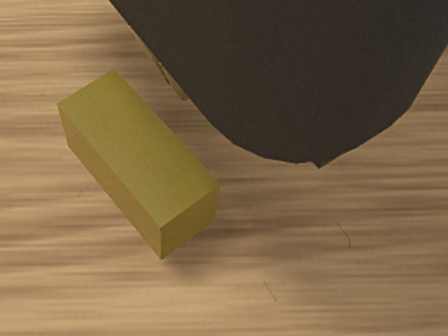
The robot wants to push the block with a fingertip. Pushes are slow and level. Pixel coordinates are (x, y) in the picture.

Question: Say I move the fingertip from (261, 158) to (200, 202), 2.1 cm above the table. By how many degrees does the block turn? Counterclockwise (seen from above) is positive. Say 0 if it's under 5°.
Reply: -20
